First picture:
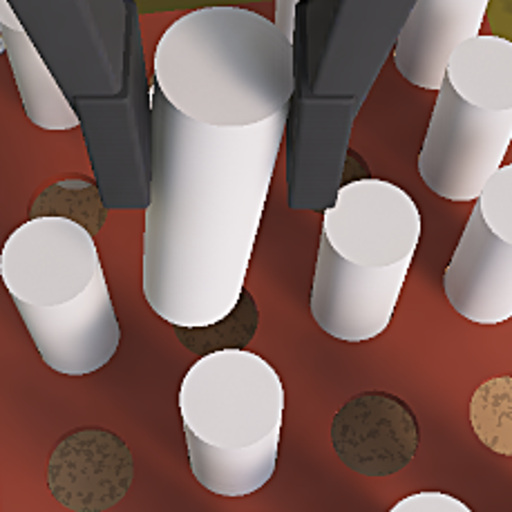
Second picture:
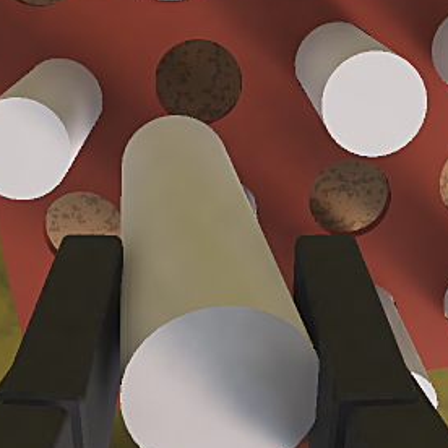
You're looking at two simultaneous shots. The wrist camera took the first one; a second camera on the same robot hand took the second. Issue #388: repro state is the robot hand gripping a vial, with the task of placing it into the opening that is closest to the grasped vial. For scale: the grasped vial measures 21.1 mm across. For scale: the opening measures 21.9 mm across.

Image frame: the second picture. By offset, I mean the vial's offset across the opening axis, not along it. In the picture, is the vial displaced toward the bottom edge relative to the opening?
Yes
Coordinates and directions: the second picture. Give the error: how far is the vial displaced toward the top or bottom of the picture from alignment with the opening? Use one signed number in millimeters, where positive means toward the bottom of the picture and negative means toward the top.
+8.5 mm
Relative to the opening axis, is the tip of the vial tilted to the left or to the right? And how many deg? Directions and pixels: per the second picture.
Left, 5.6 deg
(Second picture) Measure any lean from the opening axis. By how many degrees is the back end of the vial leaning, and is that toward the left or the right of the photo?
5.6°, toward the right.
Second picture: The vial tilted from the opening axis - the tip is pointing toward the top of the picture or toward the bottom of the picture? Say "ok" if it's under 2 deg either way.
ok
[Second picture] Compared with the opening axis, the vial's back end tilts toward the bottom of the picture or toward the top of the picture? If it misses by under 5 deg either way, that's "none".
none
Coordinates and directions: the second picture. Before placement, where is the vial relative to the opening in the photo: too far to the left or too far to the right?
It's too far to the left.
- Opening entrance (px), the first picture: [215, 317]
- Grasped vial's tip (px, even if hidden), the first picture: [191, 282]
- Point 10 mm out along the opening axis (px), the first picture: [214, 302]
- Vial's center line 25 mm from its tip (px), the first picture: [199, 234]
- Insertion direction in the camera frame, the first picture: [-0.02, 0.39, 0.92]
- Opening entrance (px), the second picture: [198, 82]
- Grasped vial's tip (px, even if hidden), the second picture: [174, 165]
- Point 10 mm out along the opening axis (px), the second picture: [197, 90]
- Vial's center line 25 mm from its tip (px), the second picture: [183, 206]
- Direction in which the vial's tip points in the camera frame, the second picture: [-0.10, -0.27, 0.96]
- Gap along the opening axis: 0.0446 m
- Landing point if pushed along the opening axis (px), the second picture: [182, 116]
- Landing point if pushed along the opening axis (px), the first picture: [198, 348]
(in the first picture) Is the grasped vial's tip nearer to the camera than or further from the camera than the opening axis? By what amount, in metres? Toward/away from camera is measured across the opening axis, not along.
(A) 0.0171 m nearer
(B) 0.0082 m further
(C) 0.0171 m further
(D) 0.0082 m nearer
D
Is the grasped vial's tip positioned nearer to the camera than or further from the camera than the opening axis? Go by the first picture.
Nearer
